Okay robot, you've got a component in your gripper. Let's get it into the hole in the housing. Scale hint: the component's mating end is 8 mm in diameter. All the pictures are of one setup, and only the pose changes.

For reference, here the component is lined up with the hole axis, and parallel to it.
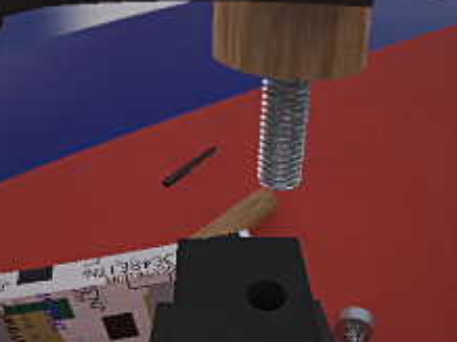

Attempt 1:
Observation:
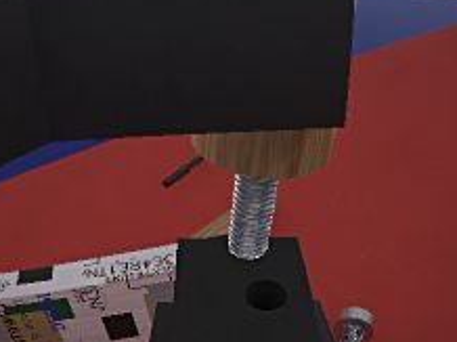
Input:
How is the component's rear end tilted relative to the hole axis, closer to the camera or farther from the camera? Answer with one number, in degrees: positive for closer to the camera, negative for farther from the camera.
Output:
-1
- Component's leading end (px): [247, 247]
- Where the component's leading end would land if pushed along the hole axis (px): [243, 294]

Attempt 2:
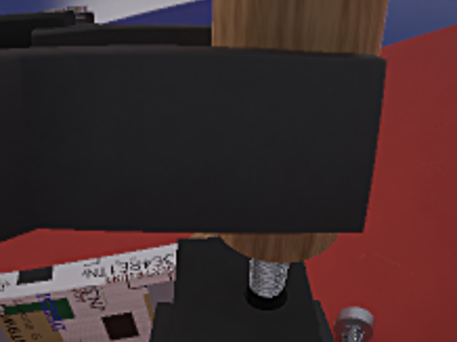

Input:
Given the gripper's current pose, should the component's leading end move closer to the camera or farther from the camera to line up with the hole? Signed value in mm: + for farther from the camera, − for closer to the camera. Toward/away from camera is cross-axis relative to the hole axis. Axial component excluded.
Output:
-1.6

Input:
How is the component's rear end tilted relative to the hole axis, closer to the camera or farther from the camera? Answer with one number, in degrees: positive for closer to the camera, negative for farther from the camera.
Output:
11
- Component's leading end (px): [266, 283]
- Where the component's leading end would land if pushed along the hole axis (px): [265, 289]

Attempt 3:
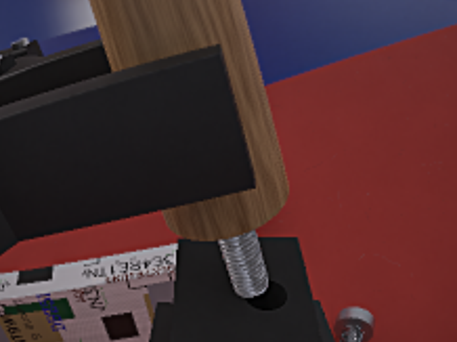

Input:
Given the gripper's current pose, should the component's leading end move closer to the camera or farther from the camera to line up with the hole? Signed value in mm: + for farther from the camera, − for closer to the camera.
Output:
-1.3
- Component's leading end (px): [251, 285]
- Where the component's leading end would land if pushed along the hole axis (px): [251, 289]

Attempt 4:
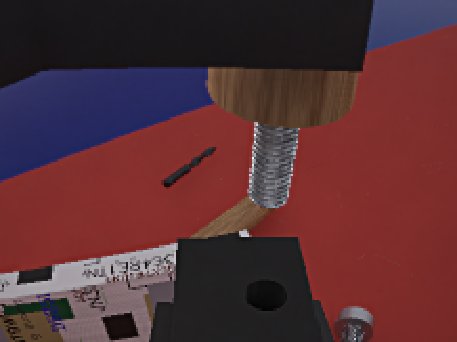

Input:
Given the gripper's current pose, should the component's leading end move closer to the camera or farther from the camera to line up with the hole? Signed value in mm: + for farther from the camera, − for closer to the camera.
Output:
-3.2

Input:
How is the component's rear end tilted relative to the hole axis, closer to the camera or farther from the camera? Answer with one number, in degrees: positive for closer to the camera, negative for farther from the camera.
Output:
7
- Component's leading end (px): [268, 195]
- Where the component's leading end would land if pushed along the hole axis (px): [259, 284]

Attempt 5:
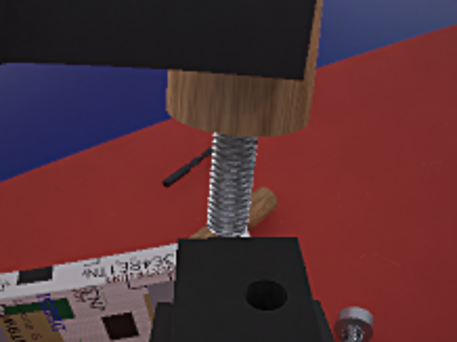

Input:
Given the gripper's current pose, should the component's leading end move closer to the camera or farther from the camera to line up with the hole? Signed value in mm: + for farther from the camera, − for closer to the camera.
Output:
1.3

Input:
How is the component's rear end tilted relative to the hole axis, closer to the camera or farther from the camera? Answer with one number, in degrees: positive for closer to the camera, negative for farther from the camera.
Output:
-5
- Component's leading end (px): [227, 226]
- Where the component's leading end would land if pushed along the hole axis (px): [224, 296]

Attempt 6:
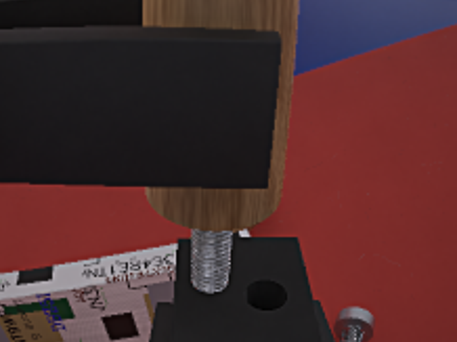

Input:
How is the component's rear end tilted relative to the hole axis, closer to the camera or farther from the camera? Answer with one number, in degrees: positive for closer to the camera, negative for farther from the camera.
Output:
1
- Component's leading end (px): [209, 280]
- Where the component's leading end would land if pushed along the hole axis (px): [209, 295]

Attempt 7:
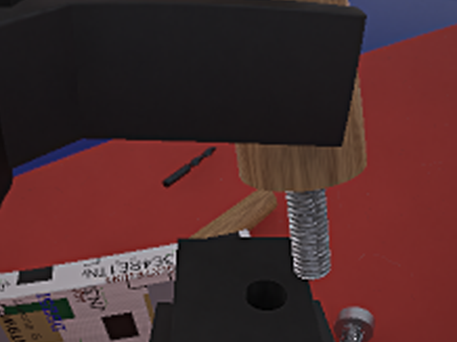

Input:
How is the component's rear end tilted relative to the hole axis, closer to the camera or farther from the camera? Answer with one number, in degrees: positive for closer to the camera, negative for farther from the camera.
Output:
-9
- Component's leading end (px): [312, 270]
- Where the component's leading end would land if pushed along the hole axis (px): [307, 294]
